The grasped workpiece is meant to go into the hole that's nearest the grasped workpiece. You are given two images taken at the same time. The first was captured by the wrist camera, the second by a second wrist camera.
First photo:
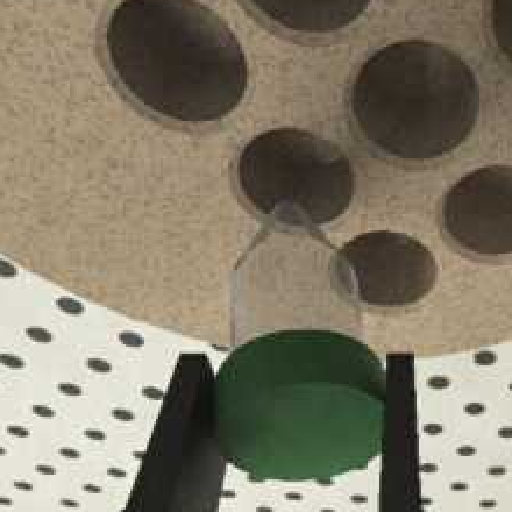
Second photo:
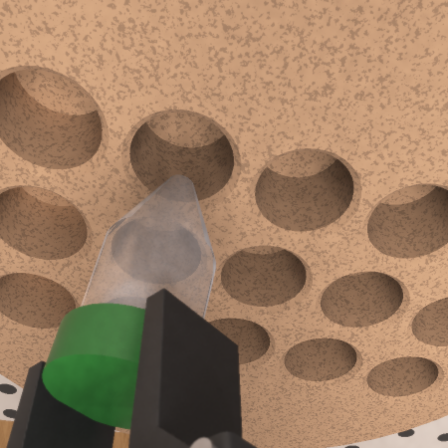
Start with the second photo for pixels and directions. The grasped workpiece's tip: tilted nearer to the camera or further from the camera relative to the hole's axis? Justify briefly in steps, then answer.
Tip at [181, 185]
50 mm back along its center line: [135, 341]
If it were straight, that would be at [166, 331]
The difference has a component of 16.6 px further from the camera
At about 2.83 px/mm, that's 16.6 / 2.83 = 5.9 mm
Its back end leans asin(5.9 / 50) = 7° that way, so its tip points nearer to the camera
=> Nearer
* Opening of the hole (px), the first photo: [296, 185]
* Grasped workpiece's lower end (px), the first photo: [287, 213]
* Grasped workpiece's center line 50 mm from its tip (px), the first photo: [301, 377]
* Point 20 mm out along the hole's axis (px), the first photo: [286, 240]
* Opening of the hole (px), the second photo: [181, 164]
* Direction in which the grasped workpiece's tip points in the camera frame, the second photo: [0.15, -0.86, 0.49]
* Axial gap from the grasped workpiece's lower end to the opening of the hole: 10.0 mm
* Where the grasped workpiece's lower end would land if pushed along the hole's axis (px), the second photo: [183, 161]
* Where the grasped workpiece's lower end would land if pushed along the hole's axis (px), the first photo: [292, 186]
